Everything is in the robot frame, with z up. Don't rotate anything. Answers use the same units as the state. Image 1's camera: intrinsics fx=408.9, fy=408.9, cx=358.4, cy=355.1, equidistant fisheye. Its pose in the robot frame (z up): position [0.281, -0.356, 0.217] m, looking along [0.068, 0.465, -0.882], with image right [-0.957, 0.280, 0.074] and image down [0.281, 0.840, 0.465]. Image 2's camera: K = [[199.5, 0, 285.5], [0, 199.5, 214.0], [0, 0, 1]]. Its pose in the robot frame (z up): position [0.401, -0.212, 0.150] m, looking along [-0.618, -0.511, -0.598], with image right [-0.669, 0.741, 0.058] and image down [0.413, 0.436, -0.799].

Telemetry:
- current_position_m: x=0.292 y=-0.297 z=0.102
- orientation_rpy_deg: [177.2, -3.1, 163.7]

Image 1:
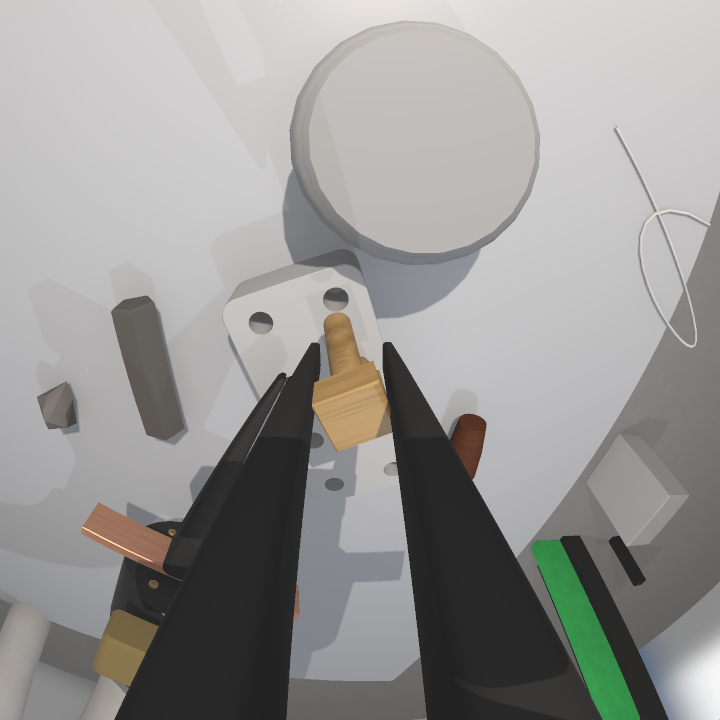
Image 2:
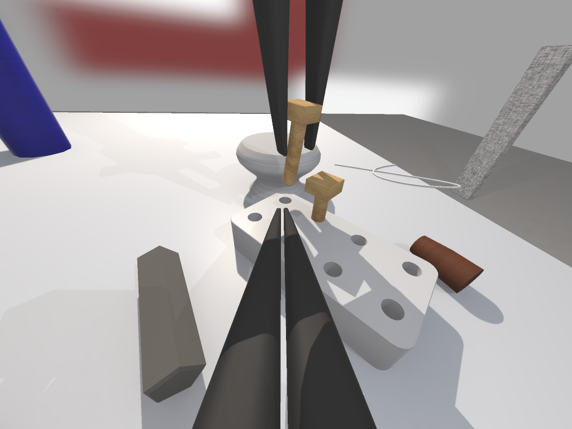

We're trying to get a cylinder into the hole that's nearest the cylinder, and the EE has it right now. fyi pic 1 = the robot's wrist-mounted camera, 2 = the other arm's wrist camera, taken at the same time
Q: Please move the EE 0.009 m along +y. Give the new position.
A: x=0.292 y=-0.288 z=0.102
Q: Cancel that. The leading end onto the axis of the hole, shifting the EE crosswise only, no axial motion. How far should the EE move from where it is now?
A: x=-0.001 y=-0.003 z=0.000
